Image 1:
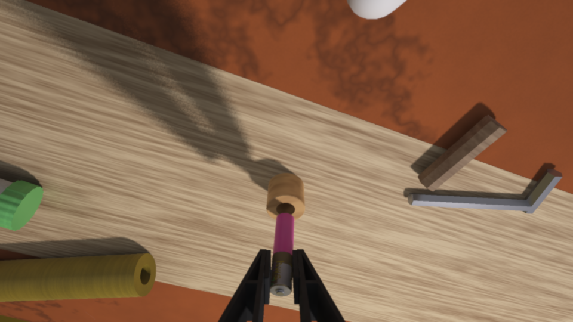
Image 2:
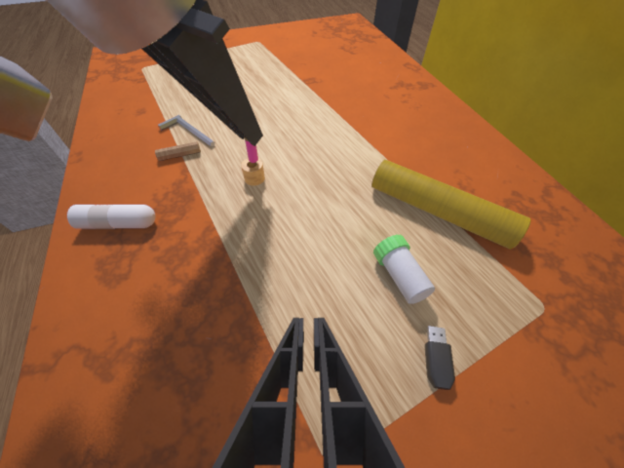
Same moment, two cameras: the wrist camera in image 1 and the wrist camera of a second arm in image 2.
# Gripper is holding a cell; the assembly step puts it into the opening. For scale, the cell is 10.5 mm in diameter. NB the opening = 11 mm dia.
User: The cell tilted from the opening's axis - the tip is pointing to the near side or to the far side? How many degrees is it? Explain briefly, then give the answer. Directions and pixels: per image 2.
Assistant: Tip at (253, 159)
10 mm back along its center line: (252, 151)
If it were straight, that would be at (251, 151)
The difference has a component of 0.2 px to the near side
At about 0.64 px/mm, that's 0.2 / 0.64 = 0.3 mm
Its back end leans asin(0.3 / 10) = 2° that way, so its tip points to the far side
So: 2 deg to the far side
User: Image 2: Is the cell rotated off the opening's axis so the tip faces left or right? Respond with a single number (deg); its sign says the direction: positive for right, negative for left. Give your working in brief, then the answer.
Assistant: Tip at (253, 159)
10 mm back along its center line: (252, 151)
If it were straight, that would be at (251, 151)
The difference has a component of 0.2 px right
At about 1.01 px/mm, that's 0.2 / 1.01 = 0.2 mm
Its back end leans asin(0.2 / 10) = 1° that way, so its tip points left
So: -1
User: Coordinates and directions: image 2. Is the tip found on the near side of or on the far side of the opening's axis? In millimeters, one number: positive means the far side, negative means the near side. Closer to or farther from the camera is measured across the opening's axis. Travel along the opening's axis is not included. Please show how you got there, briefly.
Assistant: Image 2: tip at (253, 159), opening at (251, 164)
Image 1: tip at (285, 218), opening at (285, 209)
Let g be the gap along the axis, d the offset away from image 2's camera, and s the offset to the right in image 2
s ≈ 2.6 mm
In image 2 it looks 4.5 mm out along the axis: 0.77 g + 0.64 d = 4.5
In image 1 it looks 0.0 mm across the axis (right is positive): 0.82 d - 0.58 s = 0.0
Solving: g = 4.3 mm, d = 1.8 mm
So: 1.8
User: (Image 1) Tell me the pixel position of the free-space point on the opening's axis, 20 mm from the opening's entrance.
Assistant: (285, 237)
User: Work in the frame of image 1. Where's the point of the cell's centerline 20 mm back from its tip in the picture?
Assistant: (283, 247)
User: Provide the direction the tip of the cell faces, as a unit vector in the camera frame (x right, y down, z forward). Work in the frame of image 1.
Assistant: [0.06, -0.61, 0.79]
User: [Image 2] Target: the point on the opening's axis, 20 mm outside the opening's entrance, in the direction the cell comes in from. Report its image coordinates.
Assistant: (248, 148)
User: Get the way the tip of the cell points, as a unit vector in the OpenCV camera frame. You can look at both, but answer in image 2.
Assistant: [-0.02, 0.57, 0.82]
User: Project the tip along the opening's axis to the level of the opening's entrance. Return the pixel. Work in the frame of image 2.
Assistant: (254, 162)
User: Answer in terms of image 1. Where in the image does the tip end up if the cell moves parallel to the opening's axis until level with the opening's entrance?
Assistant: (285, 213)
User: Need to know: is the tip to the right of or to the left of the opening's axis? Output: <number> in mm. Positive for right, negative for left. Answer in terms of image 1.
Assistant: 0.0
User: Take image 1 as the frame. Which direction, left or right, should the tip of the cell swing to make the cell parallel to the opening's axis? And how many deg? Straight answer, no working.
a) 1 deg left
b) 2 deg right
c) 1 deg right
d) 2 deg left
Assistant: d
